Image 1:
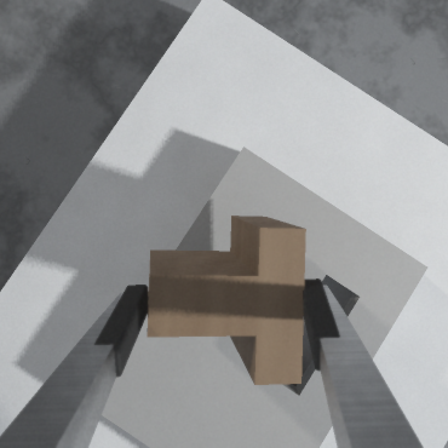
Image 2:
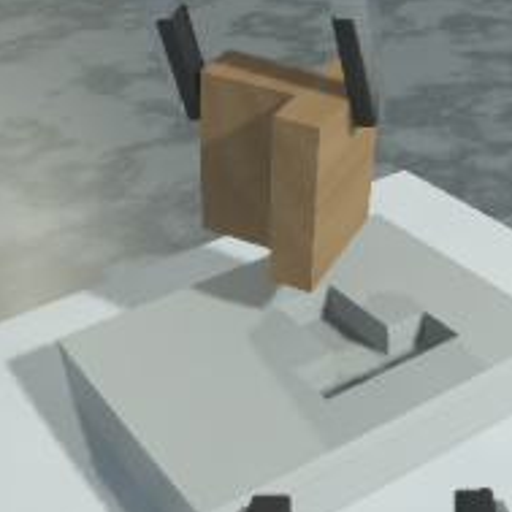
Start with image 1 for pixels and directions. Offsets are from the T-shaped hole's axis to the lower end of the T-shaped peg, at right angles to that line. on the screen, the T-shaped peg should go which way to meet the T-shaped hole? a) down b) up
a
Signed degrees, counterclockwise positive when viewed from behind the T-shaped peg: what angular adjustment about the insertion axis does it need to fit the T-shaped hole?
-31
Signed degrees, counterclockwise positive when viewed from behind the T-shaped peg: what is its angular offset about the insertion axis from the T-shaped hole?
+31
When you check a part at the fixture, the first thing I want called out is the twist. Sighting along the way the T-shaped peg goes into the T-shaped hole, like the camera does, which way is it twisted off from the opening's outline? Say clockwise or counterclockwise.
counterclockwise
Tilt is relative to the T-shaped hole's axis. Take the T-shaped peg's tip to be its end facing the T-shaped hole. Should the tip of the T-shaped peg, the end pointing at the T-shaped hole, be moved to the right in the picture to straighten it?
Yes
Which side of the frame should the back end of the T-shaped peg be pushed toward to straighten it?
Left
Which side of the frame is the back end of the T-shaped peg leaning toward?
Right
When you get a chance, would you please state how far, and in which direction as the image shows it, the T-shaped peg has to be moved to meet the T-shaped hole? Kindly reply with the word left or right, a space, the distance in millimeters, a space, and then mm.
right 26.8 mm
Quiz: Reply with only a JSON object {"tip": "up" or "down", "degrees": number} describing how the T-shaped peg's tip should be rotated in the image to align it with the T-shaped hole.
{"tip": "down", "degrees": 3}
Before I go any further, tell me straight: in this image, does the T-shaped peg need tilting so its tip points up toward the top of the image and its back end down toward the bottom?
No
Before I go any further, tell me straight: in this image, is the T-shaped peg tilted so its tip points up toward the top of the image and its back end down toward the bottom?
Yes
